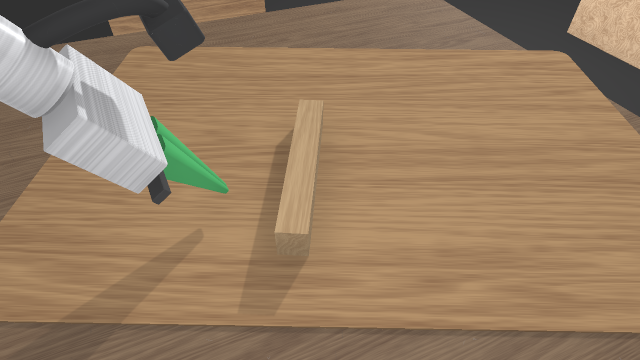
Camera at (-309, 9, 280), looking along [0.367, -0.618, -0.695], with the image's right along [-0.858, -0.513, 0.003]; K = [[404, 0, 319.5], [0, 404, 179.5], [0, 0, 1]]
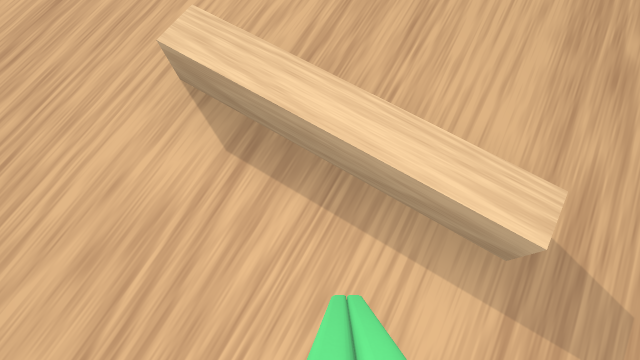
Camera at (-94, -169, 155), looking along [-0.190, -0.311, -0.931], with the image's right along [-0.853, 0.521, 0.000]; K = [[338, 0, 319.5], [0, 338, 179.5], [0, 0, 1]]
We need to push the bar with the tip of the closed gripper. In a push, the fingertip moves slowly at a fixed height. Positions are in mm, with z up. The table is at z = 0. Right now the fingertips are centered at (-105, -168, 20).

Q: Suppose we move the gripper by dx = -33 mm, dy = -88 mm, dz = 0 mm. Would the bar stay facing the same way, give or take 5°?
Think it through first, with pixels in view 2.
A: The push goes from (346, 299) to (304, 93).
In view 2, it goes mostly up.
The center of mass is at (340, 125). Projected to the push's height, it's at (341, 120).
The push's line passes left of the center of mass.
Pushing up, left of the center of mass, turns it clockwise.
Answer: No

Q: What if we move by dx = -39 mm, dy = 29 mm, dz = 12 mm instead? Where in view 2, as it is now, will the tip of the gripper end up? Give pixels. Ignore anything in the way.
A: (492, 312)

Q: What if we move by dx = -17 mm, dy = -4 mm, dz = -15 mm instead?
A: (372, 269)

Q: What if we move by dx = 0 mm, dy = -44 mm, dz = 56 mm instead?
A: (270, 140)

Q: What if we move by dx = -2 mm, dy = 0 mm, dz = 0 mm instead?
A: (351, 296)
